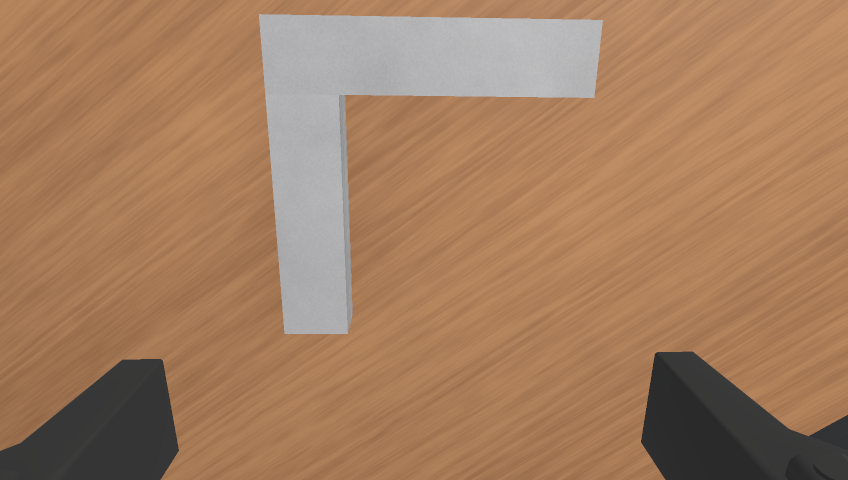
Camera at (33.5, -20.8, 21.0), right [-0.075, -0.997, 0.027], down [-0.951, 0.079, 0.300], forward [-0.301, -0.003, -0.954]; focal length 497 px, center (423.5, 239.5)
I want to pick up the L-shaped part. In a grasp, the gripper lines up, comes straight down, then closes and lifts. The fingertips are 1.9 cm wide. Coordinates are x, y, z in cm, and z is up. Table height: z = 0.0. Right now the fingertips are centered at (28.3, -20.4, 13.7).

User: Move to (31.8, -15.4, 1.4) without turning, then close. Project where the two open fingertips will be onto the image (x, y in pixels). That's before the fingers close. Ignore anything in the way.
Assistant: (166, 142) and (380, 141)

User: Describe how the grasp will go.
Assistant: It's held firmly, and lifts cleanly.
